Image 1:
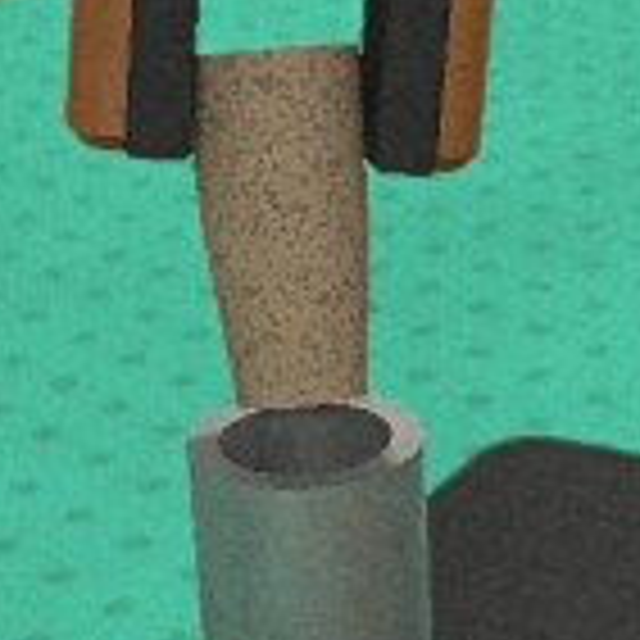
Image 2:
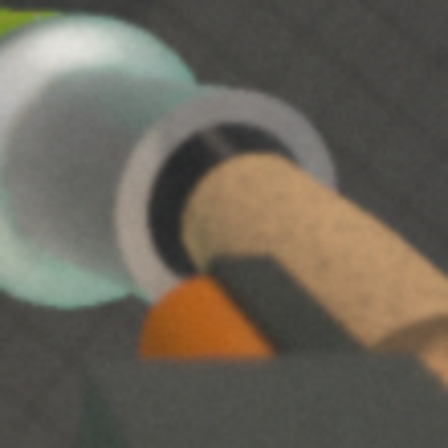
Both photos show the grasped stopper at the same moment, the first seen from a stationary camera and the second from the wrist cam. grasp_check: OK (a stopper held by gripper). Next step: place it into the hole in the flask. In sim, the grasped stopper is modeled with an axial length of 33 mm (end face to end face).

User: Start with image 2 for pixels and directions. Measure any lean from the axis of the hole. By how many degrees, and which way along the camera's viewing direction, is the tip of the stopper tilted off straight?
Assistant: 7° toward the camera
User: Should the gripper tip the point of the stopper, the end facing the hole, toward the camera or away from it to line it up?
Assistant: Away from it
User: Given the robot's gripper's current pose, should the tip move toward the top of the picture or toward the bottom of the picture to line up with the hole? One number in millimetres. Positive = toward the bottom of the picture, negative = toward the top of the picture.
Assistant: 0.0
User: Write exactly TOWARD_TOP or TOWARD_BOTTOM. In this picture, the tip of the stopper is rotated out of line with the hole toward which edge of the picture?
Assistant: TOWARD_TOP
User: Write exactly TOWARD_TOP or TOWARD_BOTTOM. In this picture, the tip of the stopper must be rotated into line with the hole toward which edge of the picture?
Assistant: TOWARD_BOTTOM
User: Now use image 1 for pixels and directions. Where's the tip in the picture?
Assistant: (303, 400)
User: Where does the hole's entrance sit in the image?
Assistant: (305, 437)
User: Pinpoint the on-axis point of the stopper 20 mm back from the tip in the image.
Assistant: (282, 188)
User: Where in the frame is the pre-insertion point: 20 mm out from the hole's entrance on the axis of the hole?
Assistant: (293, 240)
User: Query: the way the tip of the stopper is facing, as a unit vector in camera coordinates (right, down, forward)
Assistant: [0.09, 0.99, 0.09]
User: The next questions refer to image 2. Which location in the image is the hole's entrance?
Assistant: (227, 208)
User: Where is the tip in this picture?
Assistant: (245, 213)
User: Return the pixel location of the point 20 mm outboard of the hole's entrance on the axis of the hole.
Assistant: (331, 239)
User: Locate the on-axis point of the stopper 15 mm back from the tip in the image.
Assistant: (318, 292)
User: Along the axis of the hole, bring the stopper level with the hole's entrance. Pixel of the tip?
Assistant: (227, 208)
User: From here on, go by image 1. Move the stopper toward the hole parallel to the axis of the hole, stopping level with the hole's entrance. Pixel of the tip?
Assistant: (305, 437)
